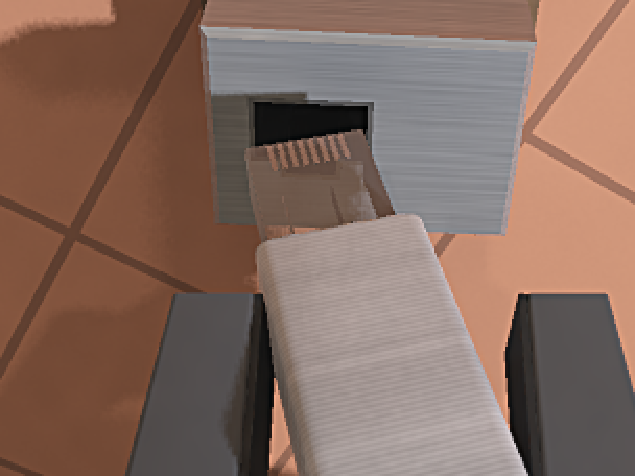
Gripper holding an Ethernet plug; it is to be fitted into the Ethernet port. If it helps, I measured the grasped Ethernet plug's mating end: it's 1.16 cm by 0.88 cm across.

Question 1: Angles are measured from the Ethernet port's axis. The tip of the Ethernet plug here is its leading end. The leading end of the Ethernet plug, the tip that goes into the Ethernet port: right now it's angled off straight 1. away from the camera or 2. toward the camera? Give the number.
2

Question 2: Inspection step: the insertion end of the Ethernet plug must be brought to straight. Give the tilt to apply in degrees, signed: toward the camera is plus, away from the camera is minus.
-3°

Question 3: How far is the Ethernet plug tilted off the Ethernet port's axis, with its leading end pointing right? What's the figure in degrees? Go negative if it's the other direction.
-16

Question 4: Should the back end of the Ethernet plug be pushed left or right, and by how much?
Left, 16°

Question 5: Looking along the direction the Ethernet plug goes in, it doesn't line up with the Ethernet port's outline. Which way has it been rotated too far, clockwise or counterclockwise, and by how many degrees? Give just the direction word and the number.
counterclockwise 3

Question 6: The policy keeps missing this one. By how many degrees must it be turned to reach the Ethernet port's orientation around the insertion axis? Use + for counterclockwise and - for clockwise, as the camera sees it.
-3°

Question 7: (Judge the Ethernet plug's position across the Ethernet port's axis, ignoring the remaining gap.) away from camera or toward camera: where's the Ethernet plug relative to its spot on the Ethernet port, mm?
toward camera, 2.9 mm

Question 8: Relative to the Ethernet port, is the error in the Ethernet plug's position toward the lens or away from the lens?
Toward the lens

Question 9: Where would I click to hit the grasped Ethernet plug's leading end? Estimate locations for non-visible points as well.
[305, 162]

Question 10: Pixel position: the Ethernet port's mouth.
[310, 131]

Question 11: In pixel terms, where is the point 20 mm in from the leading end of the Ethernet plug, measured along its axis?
[353, 314]

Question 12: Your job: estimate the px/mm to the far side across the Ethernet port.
7.5

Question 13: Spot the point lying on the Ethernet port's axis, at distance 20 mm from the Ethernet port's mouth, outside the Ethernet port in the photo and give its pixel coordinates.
[296, 255]

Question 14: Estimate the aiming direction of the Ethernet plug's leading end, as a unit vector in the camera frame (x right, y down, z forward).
[-0.27, -0.66, 0.70]

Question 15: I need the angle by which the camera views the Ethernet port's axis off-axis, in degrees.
35

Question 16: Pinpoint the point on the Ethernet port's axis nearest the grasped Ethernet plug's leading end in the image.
[304, 185]

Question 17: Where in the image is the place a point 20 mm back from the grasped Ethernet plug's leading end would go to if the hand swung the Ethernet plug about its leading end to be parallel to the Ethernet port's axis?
[288, 305]

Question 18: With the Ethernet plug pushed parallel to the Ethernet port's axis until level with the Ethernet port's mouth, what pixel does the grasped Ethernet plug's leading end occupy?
[311, 109]
